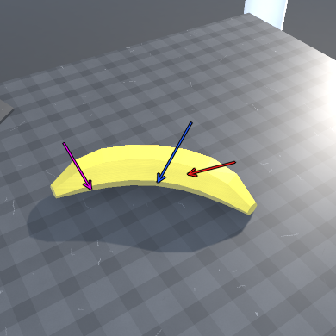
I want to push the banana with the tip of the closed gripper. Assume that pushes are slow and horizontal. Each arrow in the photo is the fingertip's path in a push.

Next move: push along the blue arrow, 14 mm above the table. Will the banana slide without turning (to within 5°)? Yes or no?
No
